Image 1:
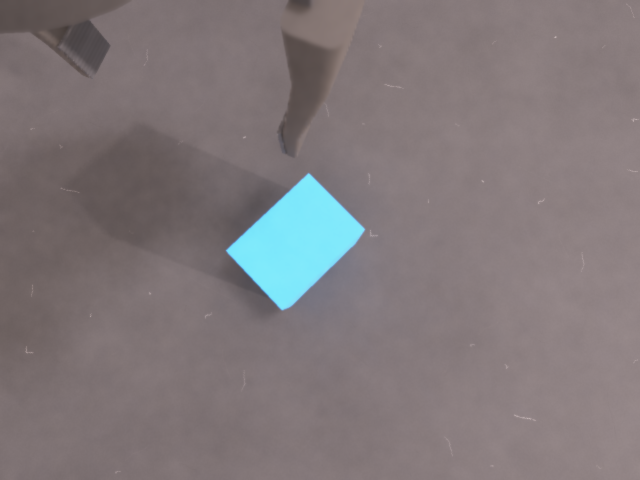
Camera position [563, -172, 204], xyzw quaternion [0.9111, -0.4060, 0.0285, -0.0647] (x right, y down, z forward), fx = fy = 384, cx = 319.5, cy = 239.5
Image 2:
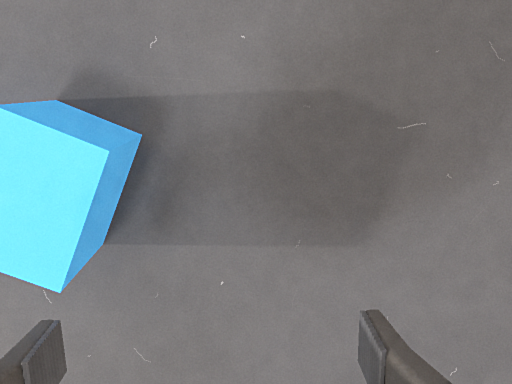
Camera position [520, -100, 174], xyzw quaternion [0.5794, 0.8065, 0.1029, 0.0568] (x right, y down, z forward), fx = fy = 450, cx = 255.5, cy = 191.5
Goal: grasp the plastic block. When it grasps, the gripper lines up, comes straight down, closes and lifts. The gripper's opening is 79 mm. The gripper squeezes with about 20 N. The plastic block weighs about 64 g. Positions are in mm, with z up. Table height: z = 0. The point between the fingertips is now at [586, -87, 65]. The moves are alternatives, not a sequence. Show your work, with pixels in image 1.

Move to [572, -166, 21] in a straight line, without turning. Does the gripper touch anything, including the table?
Path of the gripper's tip: [194, 98] to [322, 270]
Height above the table: 65 mm to 21 mm
After 46 mm, a finger hits the plastic block at [355, 220].
Answer: Yes.

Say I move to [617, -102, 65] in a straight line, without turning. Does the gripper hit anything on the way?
Path of the gripper's tip: [194, 98] to [278, 67]
Height above the table: 65 mm to 65 mm
Nothing is in the way.
Answer: No

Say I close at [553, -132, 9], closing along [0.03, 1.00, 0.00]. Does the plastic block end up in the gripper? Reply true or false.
Open fingertips: [195, 202] and [305, 310]
Their height above the table: 9 mm
Way in: clear.
The fingers overlap it by 34 mm from their tips.
Width at the pads: 35 mm
Once gripped, the pads press on it about 5° from head-on.
Weight: about 64 g
Center of mass: [298, 246], 21 mm horizontally from the middle of where it's gripped
The pads can hold that.
Answer: true

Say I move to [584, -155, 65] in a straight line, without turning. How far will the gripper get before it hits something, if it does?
Path of the gripper's tip: [194, 98] to [324, 217]
Height above the table: 65 mm to 65 mm
Nothing is in the way.
Answer: All the way

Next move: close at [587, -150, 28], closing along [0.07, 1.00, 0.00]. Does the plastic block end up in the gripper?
Open fingertips: [261, 163] and [379, 284]
Their height above the table: 28 mm
Way in: clear.
The fingers overlap it by 16 mm from their tips.
Width at the pads: 33 mm
Once gripped, the pads press on it head-on.
Weight: about 64 g
Center of mass: [298, 246], 14 mm horizontally from the middle of where it's gripped
The pads can hold that.
Answer: Yes.

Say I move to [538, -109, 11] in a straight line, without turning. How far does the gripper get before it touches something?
Path of the gripper's tip: [194, 98] to [194, 247]
Height above the table: 65 mm to 11 mm
After 31 mm, a finger hits the plastic block at [284, 196].
Answer: About 31 mm

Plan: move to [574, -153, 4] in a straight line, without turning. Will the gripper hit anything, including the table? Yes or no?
Path of the gripper's tip: [194, 98] to [306, 253]
Height above the table: 65 mm to 4 mm
After 33 mm, a finger hits the plastic block at [330, 195].
Answer: Yes
